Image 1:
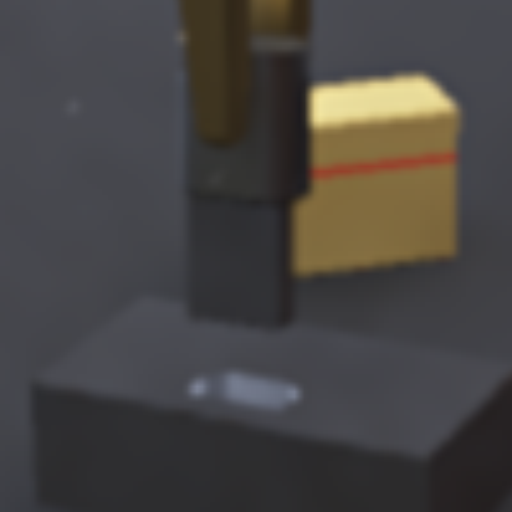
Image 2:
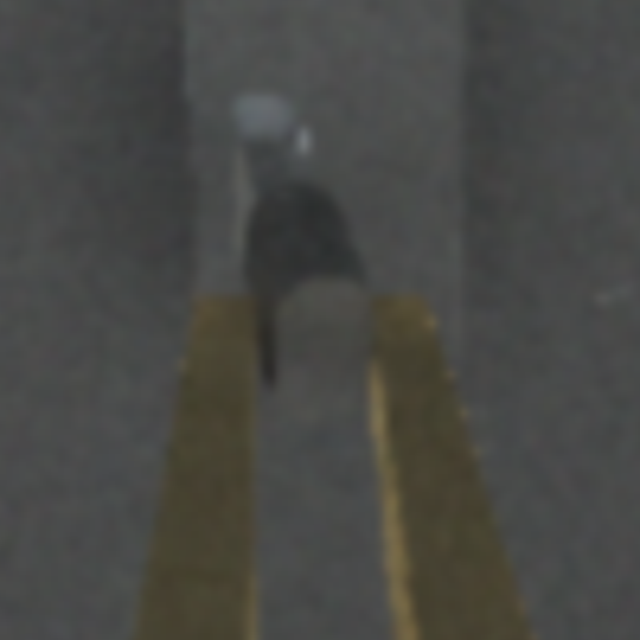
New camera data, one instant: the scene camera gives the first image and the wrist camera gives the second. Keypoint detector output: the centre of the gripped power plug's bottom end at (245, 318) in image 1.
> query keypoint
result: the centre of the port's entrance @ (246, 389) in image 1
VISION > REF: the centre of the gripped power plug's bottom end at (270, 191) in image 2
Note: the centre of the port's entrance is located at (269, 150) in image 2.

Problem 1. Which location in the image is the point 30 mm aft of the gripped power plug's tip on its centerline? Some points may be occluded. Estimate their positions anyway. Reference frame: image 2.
(310, 310)
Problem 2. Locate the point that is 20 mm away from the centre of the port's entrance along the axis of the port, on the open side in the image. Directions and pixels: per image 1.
(244, 258)
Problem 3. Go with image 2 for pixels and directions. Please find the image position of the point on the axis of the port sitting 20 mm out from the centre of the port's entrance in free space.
(270, 227)
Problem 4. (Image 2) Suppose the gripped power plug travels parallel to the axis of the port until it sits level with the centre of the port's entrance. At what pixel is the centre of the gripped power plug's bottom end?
(269, 150)
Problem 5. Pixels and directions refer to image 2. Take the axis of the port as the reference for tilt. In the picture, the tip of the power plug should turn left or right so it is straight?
right
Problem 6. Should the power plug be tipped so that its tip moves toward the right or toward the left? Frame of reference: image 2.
Its tip should move toward the right.
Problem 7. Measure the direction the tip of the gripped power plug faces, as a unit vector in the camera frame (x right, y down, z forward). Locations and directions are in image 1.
[-0.02, 0.94, 0.35]
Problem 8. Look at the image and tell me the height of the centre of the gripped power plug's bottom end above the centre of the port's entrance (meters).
0.0110 m
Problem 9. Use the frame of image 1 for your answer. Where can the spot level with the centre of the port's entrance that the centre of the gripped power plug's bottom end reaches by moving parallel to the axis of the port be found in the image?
(246, 389)
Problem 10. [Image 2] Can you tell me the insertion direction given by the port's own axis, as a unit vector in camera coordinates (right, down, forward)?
[0.00, -0.31, 0.95]
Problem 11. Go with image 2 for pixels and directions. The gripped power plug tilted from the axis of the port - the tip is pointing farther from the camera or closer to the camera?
Farther
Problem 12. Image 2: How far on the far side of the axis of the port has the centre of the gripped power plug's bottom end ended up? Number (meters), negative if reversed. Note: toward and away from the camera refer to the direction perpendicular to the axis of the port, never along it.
0.0001
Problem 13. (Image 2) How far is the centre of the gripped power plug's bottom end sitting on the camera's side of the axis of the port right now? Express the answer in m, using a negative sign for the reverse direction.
-0.0001
